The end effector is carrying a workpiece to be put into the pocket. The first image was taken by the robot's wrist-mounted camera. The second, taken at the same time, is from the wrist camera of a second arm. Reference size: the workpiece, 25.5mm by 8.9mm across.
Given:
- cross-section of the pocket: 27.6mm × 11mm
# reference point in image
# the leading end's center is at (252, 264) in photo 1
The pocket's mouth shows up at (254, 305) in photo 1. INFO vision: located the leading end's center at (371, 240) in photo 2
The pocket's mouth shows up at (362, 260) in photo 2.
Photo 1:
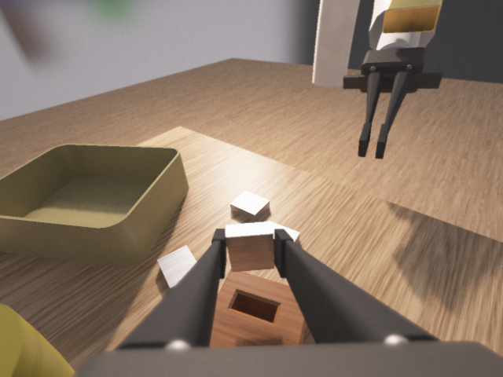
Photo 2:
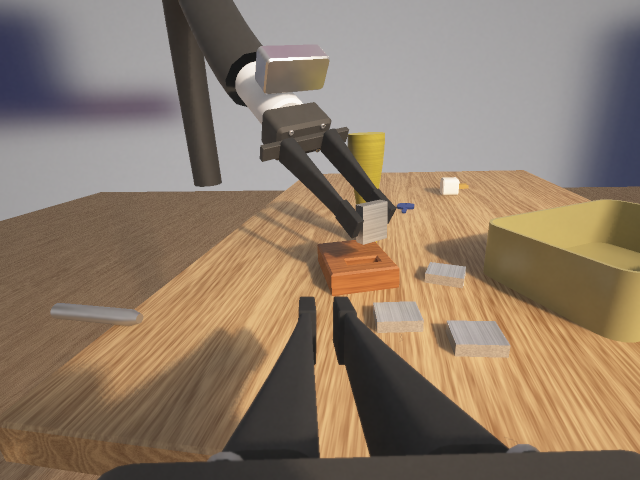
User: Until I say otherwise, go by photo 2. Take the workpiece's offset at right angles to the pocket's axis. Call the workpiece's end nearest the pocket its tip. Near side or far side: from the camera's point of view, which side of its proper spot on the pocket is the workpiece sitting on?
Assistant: Near side

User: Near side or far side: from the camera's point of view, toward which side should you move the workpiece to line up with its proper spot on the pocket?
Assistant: Far side

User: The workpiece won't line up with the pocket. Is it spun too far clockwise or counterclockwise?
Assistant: It's spun 23.2° too far counterclockwise.

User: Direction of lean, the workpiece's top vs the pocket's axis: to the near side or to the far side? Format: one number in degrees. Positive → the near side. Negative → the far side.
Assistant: -0.8

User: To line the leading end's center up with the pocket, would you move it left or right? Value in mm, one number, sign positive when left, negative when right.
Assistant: 7.9

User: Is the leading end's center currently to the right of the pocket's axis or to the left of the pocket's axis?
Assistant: Right

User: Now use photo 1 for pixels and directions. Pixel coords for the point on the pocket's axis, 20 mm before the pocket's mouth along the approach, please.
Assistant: (252, 287)

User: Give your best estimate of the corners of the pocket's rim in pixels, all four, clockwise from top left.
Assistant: (237, 291), (278, 304), (272, 321), (230, 307)

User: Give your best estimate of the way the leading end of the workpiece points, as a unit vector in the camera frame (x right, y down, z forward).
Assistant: [0.07, 0.79, 0.61]

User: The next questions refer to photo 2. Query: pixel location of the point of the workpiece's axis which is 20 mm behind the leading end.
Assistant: (371, 216)

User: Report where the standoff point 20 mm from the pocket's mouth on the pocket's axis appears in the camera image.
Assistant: (362, 238)

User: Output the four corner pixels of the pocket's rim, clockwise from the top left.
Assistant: (345, 259), (375, 256), (379, 260), (348, 264)

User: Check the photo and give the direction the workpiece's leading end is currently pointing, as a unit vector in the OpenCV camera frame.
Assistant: [0.04, 0.94, 0.34]

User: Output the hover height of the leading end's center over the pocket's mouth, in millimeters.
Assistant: 23.1 mm

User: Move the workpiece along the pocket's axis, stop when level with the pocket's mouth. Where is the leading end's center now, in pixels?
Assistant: (371, 265)

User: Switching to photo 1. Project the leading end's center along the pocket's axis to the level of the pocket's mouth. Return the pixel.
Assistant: (254, 285)
